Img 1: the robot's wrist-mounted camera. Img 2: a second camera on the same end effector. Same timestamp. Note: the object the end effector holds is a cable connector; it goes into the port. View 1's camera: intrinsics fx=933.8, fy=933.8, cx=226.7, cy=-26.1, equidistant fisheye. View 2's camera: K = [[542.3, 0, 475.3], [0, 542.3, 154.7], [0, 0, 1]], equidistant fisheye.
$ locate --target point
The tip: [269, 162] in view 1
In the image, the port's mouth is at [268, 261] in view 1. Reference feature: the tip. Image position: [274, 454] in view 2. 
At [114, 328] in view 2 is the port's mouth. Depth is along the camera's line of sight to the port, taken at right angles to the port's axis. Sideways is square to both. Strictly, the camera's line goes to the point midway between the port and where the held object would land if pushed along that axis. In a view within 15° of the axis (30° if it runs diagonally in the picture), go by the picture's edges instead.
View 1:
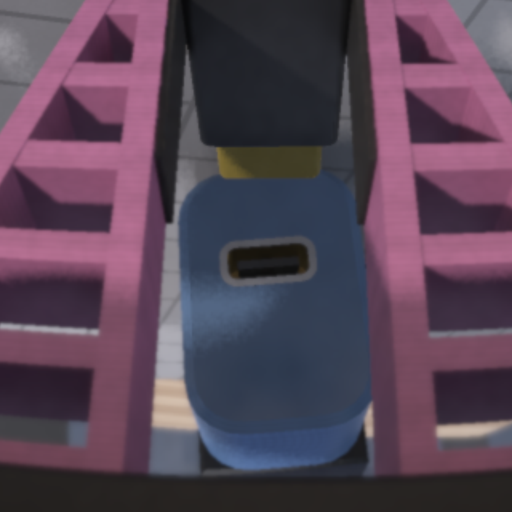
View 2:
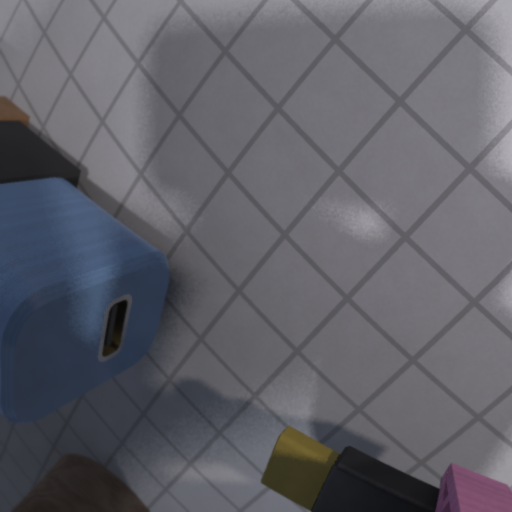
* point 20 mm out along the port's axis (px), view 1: [266, 206]
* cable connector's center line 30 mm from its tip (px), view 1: [266, 8]
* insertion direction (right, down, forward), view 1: [0.05, 0.64, 0.76]
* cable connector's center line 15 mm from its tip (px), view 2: [354, 498]
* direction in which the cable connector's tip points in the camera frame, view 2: [-0.90, -0.43, 0.09]
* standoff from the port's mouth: 38.6 mm
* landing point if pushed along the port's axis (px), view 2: [103, 335]
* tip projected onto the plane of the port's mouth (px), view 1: [271, 279]
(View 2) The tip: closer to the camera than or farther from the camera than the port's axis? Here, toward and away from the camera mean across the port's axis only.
closer
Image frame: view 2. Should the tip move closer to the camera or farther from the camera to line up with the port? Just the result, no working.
farther
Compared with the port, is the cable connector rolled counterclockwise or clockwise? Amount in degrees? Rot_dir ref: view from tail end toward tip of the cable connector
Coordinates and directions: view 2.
clockwise, 5°
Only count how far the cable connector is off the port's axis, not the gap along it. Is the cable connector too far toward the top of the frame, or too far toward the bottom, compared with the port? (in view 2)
Too far toward the bottom
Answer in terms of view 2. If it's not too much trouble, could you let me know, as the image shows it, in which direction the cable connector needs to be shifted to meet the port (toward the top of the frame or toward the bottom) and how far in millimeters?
Toward the top of the frame, 2.4 mm
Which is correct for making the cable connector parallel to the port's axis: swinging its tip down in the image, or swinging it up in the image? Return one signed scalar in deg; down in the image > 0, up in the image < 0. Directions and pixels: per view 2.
0
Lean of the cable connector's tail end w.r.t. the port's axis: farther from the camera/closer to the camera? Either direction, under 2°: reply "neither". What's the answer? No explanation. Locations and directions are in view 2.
neither
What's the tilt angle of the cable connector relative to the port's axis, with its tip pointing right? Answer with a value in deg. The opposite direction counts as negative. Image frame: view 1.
0
